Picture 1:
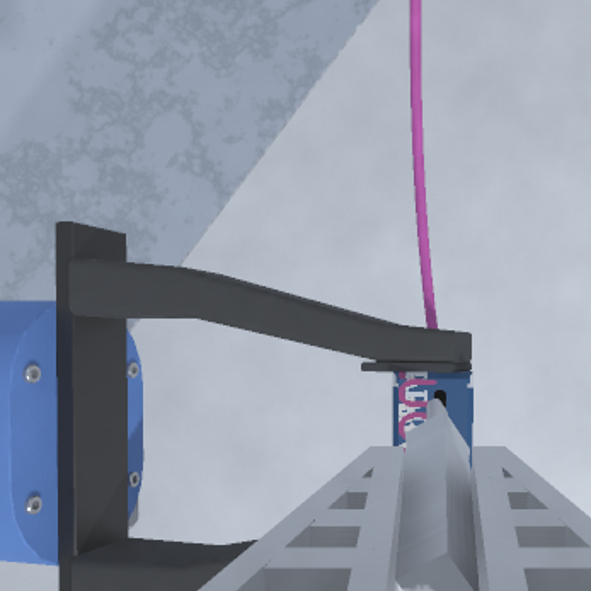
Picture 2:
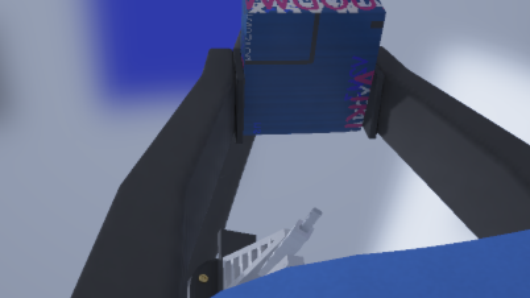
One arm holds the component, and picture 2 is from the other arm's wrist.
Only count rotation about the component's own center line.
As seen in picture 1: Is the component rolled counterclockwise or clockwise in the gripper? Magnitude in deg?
counterclockwise, 31°
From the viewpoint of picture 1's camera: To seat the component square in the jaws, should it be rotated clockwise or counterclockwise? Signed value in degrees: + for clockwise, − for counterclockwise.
31
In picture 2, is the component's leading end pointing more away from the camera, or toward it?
toward
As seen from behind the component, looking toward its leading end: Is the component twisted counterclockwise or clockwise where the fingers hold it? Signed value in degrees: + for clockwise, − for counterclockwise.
-31
